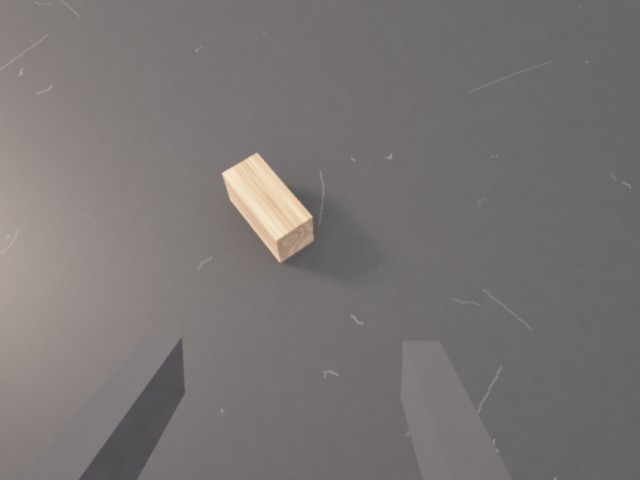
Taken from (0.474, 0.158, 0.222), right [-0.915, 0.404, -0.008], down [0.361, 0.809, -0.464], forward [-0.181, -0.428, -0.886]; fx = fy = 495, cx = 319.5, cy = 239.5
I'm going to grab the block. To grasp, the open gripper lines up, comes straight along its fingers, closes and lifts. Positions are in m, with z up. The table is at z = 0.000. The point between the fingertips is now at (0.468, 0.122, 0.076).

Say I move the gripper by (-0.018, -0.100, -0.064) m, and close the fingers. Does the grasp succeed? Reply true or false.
true
